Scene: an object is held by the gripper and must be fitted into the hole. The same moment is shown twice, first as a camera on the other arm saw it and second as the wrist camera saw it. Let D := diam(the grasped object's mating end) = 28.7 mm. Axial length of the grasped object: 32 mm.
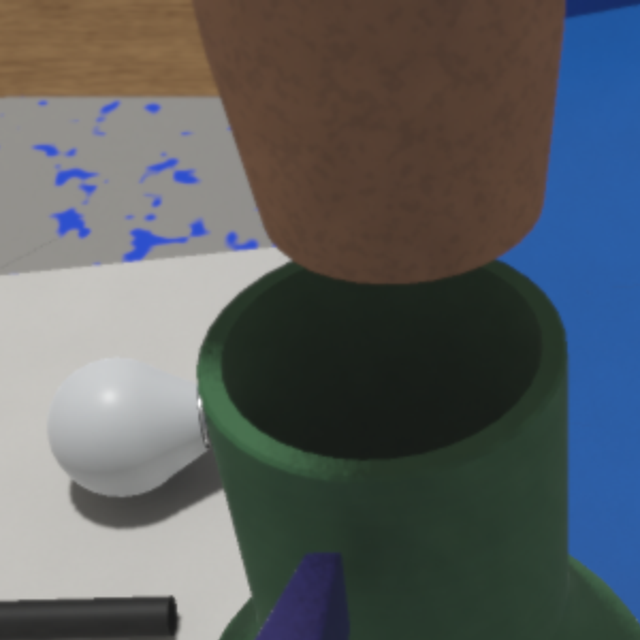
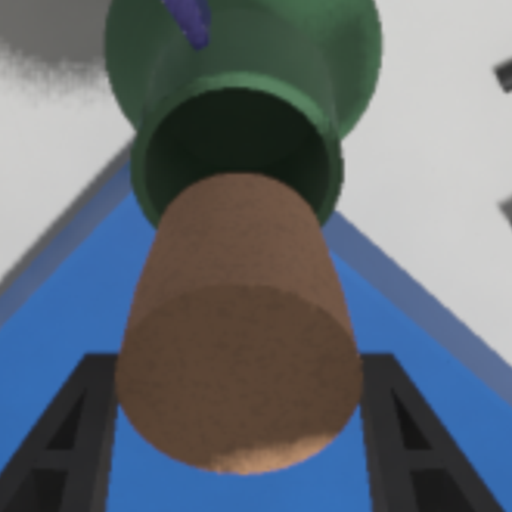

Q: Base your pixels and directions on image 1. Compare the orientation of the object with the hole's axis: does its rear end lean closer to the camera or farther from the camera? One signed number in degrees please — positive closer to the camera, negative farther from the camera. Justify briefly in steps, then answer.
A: Leading end at (403, 200)
10 mm back along its center line: (392, 96)
If it were straight, that would be at (392, 98)
The difference has a component of 2.2 px farther from the camera
At about 6.35 px/mm, that's 2.2 / 6.35 = 0.3 mm
Its rear end leans asin(0.3 / 10) = 2° that way, so its leading end points closer to the camera
Answer: -2
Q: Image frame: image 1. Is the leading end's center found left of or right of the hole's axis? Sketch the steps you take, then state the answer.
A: Leading end at (403, 200), hole at (382, 347)
Gap along the axis ≈ 11.7 mm
Pushed straight in, it lands at (414, 305)
Its miss has a component of 36.5 px right
Scale that way ≈ 10.81 px/mm
Offset = 36.5 / 10.81 = 3.4 mm
Answer: right
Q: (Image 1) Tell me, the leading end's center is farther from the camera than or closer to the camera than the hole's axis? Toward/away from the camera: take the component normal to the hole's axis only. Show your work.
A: Image 1: leading end at (403, 200), hole at (382, 347)
Image 2: leading end at (238, 247), hole at (236, 173)
Let g be the gap along the axis, d the offset away from image 1's camera, and s the offset to the right in image 1
s ≈ 3.4 mm
In image 1 it looks 12.5 mm out along the axis: 0.77 g + 0.64 d - 0.01 s = 12.5
In image 2 it looks 0.9 mm across the axis (right is positive): 0.63 d - 0.78 s = 0.9
Solving: g = 11.6 mm, d = 5.6 mm
Answer: farther
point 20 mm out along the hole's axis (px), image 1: (357, 157)
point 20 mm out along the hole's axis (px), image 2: (233, 236)
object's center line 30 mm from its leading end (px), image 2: (238, 374)
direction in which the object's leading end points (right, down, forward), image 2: [0.00, -0.55, 0.83]
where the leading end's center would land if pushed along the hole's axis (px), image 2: (240, 210)
